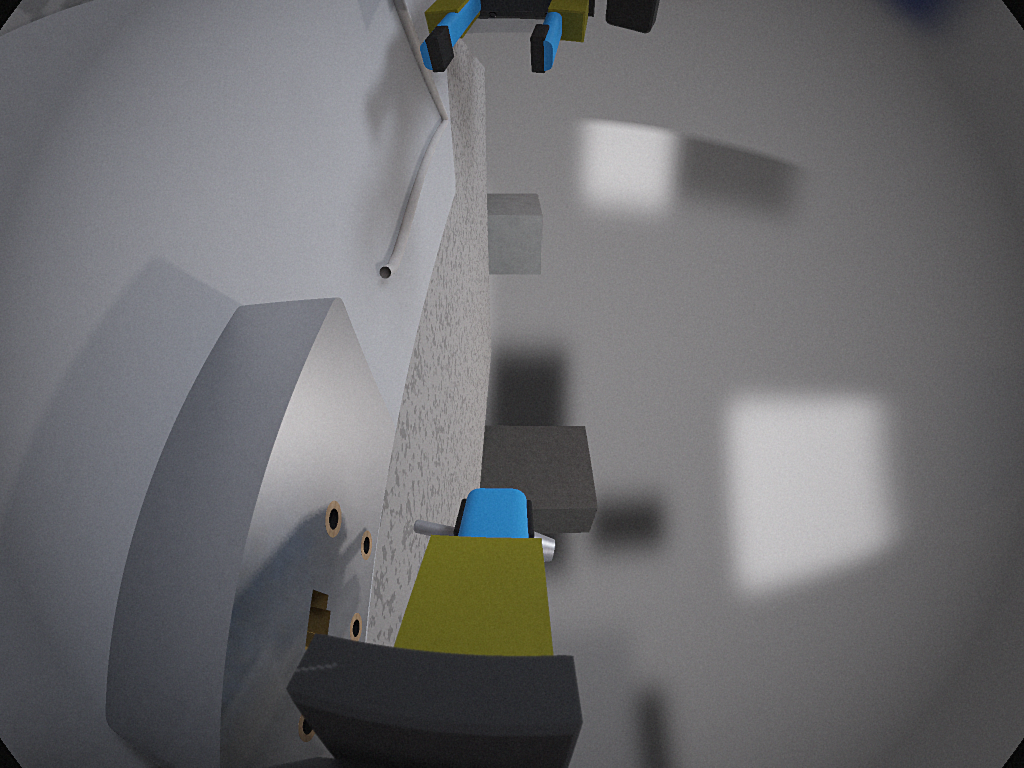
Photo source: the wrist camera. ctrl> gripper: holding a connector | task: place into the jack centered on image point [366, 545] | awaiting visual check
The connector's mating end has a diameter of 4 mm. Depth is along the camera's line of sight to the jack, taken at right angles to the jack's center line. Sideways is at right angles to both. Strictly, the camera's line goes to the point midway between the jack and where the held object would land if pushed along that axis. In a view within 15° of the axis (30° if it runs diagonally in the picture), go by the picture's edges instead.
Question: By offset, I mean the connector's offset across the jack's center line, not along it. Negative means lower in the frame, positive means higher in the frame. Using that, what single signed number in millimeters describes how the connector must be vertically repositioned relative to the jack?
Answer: -6.8 mm
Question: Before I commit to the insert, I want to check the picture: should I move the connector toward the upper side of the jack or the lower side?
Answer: Move it toward the lower side in the picture.
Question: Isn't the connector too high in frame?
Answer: Yes
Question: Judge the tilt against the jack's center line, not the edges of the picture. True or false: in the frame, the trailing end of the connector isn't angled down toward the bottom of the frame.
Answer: False
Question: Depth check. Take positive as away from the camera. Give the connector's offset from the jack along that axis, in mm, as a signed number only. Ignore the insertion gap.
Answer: +9.4
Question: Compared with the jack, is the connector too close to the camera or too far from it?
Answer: Too far
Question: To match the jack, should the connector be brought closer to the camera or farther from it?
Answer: Closer
